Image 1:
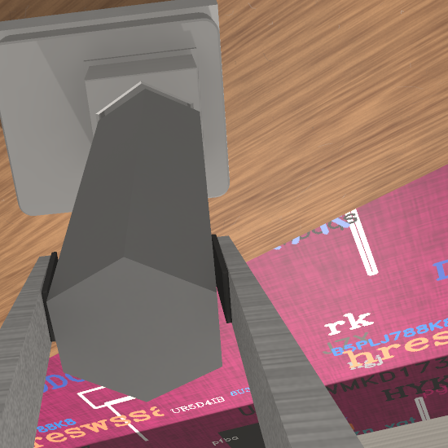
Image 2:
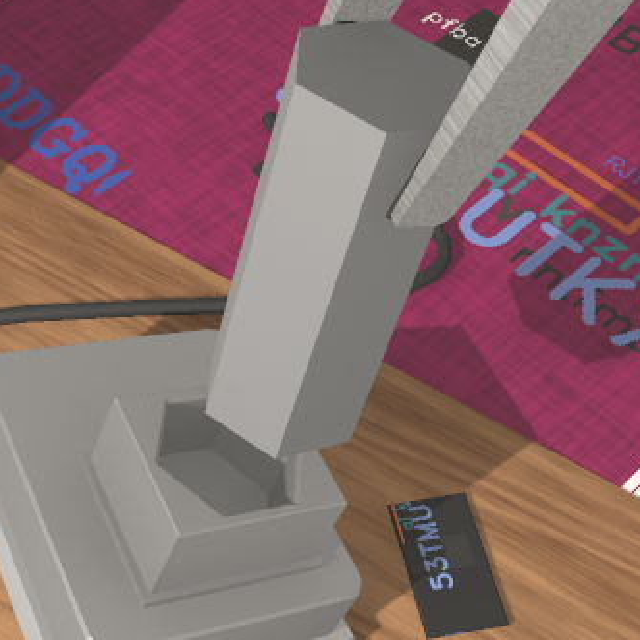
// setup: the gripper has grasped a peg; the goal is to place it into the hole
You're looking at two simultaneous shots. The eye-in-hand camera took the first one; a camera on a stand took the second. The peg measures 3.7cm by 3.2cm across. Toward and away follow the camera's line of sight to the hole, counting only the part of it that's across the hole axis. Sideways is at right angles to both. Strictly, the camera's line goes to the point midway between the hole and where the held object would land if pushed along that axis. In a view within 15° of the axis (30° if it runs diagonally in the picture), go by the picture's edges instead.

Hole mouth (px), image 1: (147, 135)
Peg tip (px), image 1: (151, 142)
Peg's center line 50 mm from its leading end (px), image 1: (144, 231)
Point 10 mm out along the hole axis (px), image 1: (147, 144)
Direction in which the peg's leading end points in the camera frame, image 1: [0.07, -0.45, 0.89]
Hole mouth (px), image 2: (231, 449)
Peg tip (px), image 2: (279, 396)
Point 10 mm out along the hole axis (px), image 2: (244, 422)
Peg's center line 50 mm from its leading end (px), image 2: (336, 224)
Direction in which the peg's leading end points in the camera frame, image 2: [-0.18, 0.71, 0.69]
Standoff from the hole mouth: 20.4 mm
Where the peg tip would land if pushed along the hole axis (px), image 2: (250, 452)
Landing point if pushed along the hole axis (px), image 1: (150, 123)
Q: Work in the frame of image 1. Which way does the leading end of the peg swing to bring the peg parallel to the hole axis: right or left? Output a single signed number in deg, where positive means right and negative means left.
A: -3.2
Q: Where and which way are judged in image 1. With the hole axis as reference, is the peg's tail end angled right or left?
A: Left
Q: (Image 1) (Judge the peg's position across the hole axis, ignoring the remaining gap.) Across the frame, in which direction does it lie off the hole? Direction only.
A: right
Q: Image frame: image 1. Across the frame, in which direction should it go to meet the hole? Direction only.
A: left
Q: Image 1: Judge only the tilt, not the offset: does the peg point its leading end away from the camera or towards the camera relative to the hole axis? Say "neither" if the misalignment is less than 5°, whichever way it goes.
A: Towards
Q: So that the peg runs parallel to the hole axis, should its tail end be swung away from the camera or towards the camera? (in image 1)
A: Towards
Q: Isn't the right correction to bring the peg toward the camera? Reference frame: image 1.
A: No
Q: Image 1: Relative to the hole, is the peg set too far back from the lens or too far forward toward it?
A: Too far forward toward the lens, 4.5 mm.
